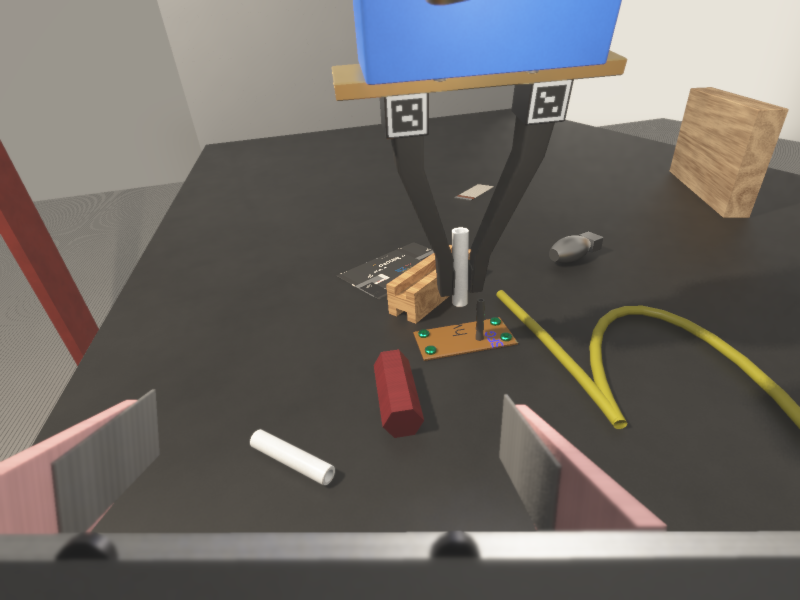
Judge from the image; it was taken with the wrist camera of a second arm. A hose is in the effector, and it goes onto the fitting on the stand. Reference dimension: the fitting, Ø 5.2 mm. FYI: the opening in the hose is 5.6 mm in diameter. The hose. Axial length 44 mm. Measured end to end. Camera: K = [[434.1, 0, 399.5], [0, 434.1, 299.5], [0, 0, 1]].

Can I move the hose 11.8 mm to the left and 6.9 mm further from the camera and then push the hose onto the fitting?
Not yet. That move goes the wrong way. Shift the hose 11.8 mm to the right and 6.9 mm further from the camera. Then push it straight on.

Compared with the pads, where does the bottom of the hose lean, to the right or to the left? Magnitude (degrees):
0°

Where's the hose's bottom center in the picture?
(459, 303)

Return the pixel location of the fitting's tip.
(480, 300)

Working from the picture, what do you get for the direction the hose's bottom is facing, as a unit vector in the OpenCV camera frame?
[0.07, 0.85, 0.52]

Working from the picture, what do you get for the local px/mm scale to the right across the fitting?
1.8

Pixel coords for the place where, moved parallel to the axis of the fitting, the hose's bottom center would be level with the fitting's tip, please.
(459, 306)

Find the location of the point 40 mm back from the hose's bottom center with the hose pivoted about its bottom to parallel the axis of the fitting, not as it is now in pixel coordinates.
(460, 237)
